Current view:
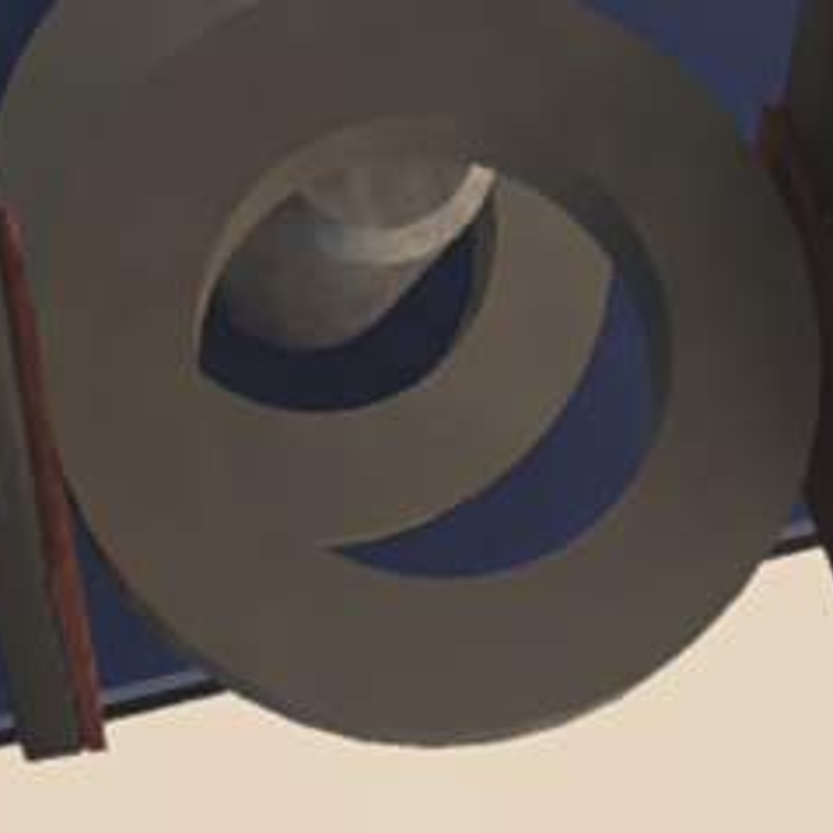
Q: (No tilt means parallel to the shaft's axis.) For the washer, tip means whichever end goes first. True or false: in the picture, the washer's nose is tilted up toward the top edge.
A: False
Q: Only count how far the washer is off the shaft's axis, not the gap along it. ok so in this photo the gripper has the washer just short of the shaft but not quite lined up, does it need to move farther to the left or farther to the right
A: farther to the left
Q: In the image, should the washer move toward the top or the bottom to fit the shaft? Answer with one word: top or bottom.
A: top
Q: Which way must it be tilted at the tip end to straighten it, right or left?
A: left
